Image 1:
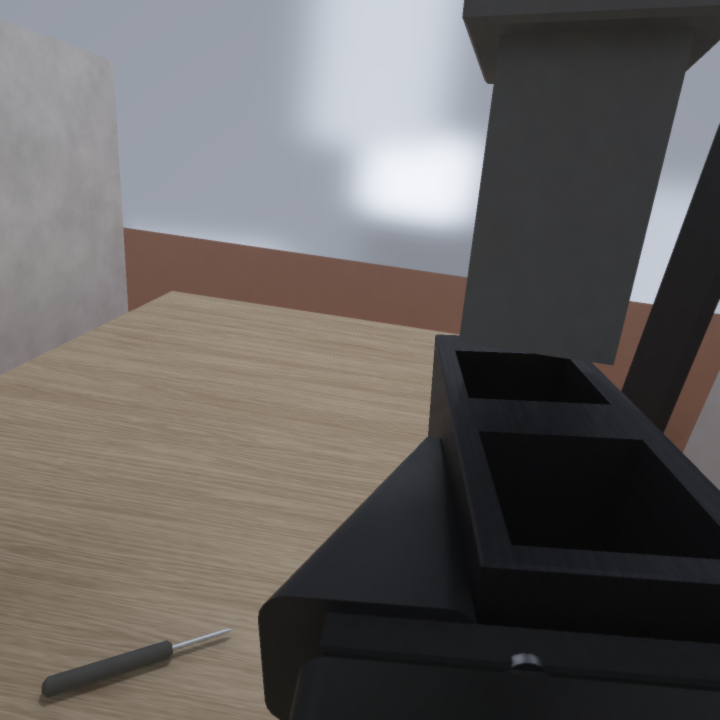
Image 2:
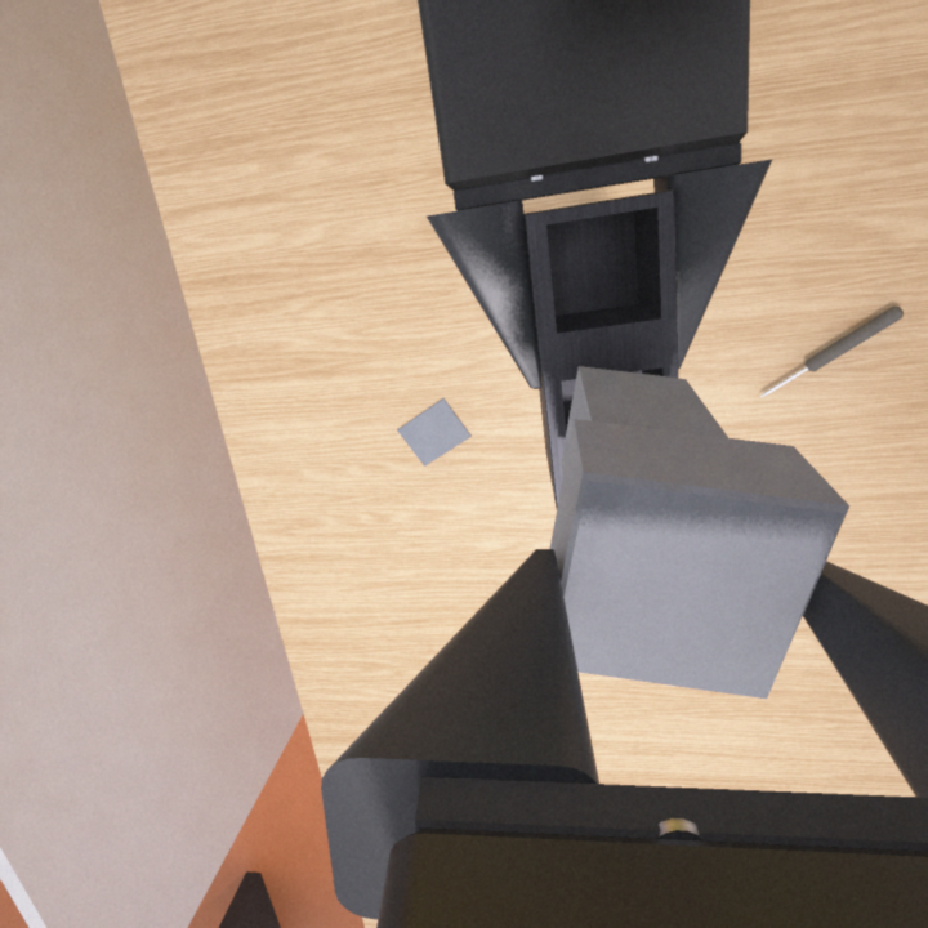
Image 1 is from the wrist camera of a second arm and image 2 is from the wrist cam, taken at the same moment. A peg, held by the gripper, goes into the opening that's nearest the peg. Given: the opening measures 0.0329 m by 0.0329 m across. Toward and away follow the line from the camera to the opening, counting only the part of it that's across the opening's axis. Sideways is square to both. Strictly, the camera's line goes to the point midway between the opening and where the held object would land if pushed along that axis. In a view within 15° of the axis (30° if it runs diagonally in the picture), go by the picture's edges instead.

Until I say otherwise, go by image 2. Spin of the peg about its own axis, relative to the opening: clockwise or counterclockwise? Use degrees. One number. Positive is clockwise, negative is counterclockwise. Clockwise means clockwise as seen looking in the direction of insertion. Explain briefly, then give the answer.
Across its tip, its midline runs from [569, 415] to [672, 428]
Matched to the opening, that would run from [569, 427] to [674, 416]
So it's rolled about 14° clockwise
So: 14

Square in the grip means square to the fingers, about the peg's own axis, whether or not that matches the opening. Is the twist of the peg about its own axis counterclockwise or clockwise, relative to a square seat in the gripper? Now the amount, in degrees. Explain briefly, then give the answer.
Across its tip, its midline runs from [569, 415] to [672, 428]
Square in the fingers, that would run from [568, 420] to [673, 423]
So it's rolled about 6° clockwise
So: 6 deg clockwise

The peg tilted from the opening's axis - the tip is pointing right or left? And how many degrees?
4 deg right

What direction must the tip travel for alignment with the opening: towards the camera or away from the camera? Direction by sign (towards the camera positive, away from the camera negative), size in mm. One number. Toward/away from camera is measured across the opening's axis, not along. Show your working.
Image 2: tip at [621, 422], opening at [614, 422]
Image 1: tip at [532, 336], opening at [523, 374]
Let g be the gap along the axis, d the offset away from image 2's camera, and s the offset to the right in image 2
s ≈ 1.7 mm
In image 2 it looks 0.9 mm out along the axis: 0.35 g + 0.94 d - 0.01 s = 0.9
In image 1 it looks 9.7 mm out along the axis: 0.93 g + 0.29 d - 0.23 s = 9.7
Solving: g = 11.9 mm, d = -3.5 mm
So: -3.5

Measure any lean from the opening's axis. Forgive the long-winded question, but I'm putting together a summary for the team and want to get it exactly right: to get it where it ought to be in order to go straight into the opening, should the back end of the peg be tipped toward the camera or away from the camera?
Toward

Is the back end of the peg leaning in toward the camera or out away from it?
away

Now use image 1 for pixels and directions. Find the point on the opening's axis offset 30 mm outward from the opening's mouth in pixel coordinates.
[539, 261]

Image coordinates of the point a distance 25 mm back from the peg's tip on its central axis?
[551, 233]

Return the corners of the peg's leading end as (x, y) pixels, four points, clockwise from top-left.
[474, 315], [595, 331], [613, 365], [458, 342]

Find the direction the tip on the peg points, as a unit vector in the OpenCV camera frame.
[-0.07, 0.95, 0.31]

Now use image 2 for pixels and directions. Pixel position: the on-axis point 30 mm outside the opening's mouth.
[632, 453]

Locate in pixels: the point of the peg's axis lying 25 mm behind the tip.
[632, 455]

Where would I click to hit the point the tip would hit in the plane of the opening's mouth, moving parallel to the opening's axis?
[614, 410]

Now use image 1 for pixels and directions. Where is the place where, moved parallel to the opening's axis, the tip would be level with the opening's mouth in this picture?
[525, 379]

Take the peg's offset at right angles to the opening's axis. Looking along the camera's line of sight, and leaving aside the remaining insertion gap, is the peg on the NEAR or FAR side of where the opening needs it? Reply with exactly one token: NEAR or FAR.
NEAR

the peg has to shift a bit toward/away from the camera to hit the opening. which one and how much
away, 3.8 mm

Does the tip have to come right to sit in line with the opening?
no
